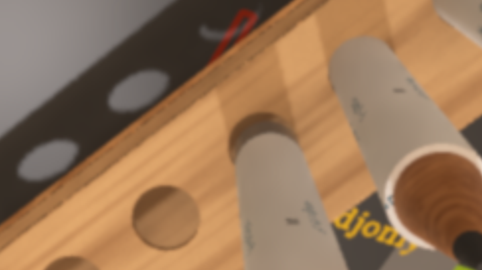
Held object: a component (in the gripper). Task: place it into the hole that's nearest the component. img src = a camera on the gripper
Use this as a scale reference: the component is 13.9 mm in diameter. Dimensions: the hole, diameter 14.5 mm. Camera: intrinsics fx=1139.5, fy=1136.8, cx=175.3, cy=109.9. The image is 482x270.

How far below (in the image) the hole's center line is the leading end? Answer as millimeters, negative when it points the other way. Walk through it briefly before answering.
Leading end at [267, 153], hole at [263, 146]
Gap along the axis ≈ 1.3 mm
Pushed straight in, it lands at [267, 151]
Its miss has a component of 5.6 px down in the image
Scale that way ≈ 4.67 px/mm
Offset = 5.6 / 4.67 = 1.2 mm
Answer: 1.2

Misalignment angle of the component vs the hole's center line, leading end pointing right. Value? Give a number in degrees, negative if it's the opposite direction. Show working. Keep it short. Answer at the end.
Leading end at [267, 153]
50 mm back along its center line: [282, 217]
If it were straight, that would be at [274, 228]
The difference has a component of 7.3 px right
At about 6.15 px/mm, that's 7.3 / 6.15 = 1.2 mm
Its back end leans asin(1.2 / 50) = 1° that way, so its leading end points left
Answer: -1

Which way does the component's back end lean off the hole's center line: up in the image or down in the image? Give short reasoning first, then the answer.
Leading end at [267, 153]
50 mm back along its center line: [282, 217]
If it were straight, that would be at [274, 228]
The difference has a component of 11.1 px up in the image
At about 5.85 px/mm, that's 11.1 / 5.85 = 1.9 mm
Its back end leans asin(1.9 / 50) = 2° that way, so its leading end points down in the image
Answer: up

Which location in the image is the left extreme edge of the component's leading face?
[238, 153]
